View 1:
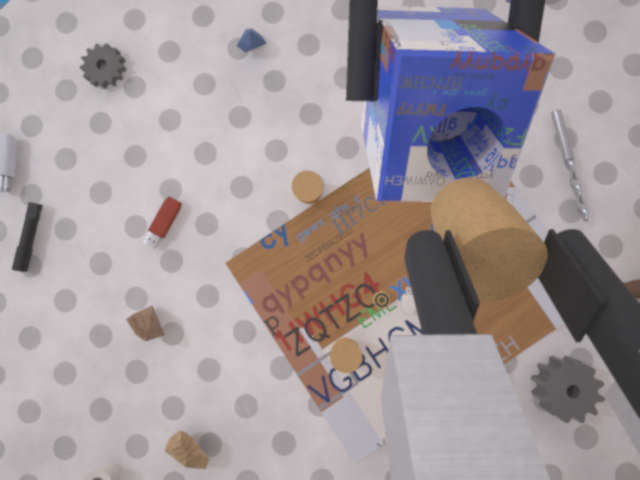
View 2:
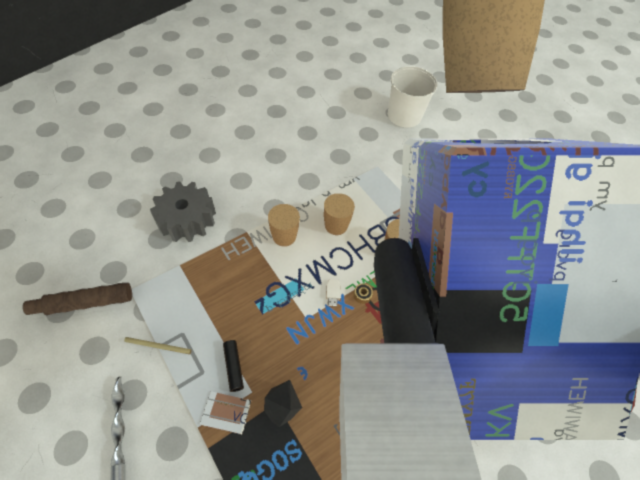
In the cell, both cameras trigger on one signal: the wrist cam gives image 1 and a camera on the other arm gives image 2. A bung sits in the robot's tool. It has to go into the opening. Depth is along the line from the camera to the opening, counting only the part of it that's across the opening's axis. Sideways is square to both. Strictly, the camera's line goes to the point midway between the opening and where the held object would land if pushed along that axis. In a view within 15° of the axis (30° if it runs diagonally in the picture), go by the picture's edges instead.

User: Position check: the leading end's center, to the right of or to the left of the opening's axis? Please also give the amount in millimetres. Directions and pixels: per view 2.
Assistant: Left, 4.5 mm
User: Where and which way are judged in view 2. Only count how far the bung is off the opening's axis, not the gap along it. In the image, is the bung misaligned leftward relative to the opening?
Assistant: Yes
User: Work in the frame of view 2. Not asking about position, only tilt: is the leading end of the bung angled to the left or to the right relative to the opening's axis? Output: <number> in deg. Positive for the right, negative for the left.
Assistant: 1
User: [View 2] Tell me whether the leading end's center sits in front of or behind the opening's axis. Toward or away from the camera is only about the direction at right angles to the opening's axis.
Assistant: Behind
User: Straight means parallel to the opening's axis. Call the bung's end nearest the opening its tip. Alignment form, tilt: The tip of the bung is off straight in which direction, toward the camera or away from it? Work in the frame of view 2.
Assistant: The tip is off straight by 2° away from the camera.
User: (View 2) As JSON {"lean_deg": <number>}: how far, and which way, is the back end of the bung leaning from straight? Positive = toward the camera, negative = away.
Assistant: {"lean_deg": 2}
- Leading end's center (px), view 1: (462, 206)
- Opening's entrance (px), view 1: (466, 145)
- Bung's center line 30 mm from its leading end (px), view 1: (493, 261)
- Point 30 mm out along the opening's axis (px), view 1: (494, 190)
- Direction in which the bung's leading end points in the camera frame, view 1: [-0.04, -0.61, 0.79]
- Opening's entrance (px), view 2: (495, 141)
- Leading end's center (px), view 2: (484, 91)
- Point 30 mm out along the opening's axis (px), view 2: (509, 21)
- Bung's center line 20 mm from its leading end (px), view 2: (490, 18)
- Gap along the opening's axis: 14.2 mm
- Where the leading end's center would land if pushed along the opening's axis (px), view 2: (479, 139)
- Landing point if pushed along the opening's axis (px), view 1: (452, 184)
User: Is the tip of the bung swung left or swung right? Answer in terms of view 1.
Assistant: It's swung left.
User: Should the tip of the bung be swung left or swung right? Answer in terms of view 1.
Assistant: It should be swung right.
